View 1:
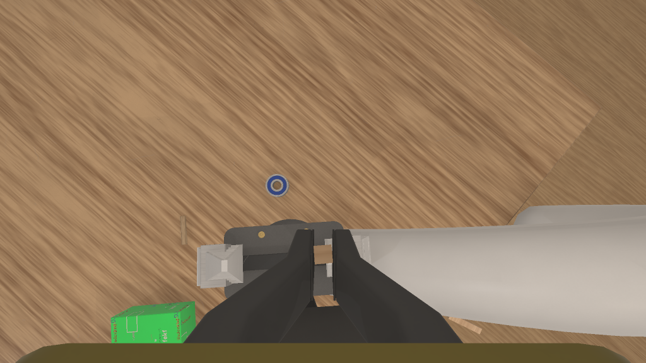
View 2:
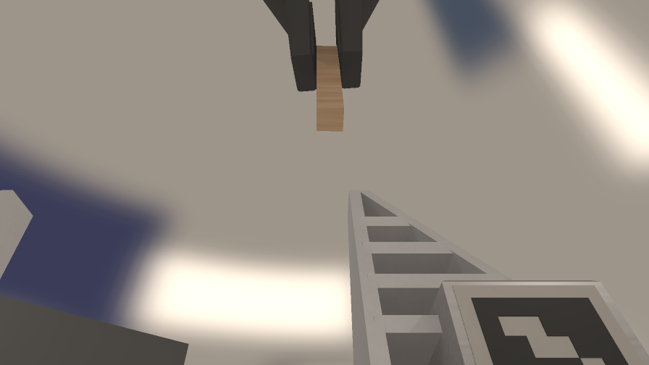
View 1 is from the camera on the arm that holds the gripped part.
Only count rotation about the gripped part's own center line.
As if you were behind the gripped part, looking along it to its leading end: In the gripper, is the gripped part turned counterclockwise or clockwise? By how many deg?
counterclockwise, 4°
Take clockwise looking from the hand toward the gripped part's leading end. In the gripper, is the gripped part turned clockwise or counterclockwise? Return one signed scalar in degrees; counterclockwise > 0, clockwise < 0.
4
